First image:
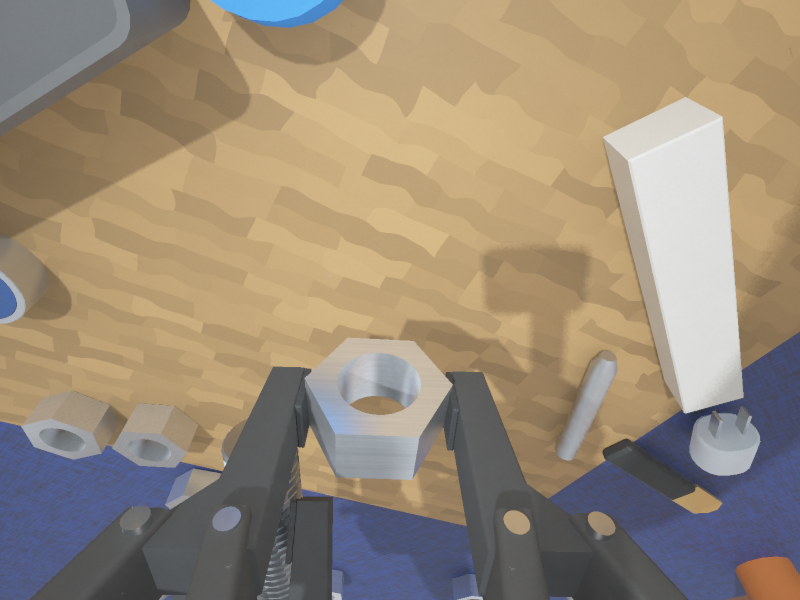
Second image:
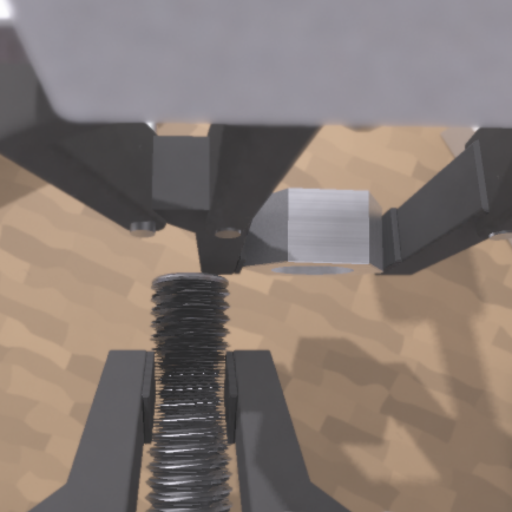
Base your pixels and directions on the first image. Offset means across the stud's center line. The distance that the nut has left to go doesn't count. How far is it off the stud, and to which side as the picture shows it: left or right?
31.0 mm to the right
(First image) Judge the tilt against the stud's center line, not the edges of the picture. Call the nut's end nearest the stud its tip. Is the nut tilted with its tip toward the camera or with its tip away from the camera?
It's tilted 8° with its tip away from the camera.
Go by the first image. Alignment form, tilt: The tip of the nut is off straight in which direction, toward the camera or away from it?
The tip is off straight by 8° away from the camera.
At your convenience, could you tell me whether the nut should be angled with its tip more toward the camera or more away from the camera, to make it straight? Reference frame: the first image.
Toward
